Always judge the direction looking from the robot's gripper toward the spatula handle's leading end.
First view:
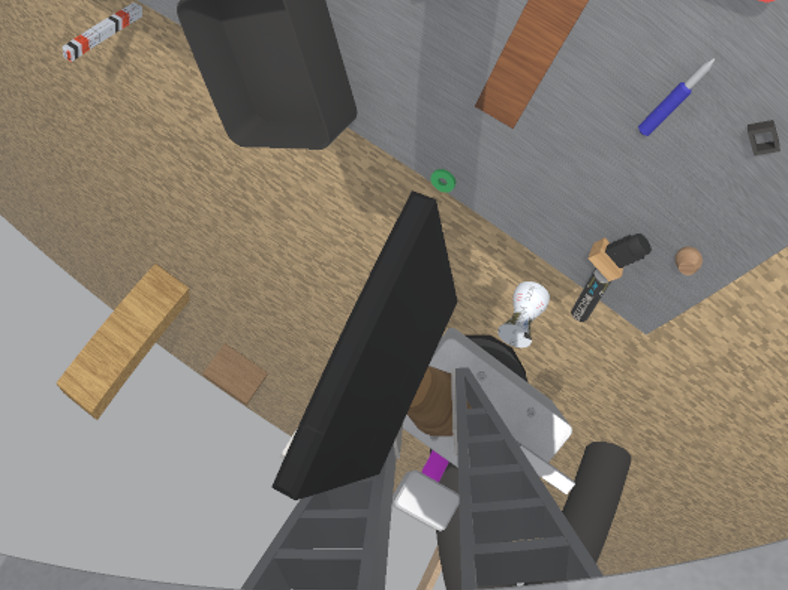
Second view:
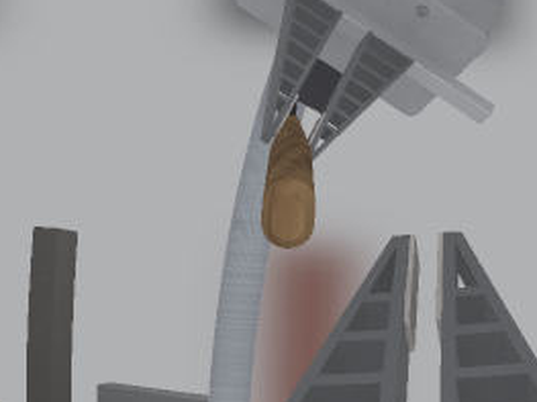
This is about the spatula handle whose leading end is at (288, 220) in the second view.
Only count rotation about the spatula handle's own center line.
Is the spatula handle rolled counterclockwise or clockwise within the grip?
clockwise
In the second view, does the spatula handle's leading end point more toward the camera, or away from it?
toward
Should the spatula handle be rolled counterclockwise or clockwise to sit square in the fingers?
counterclockwise
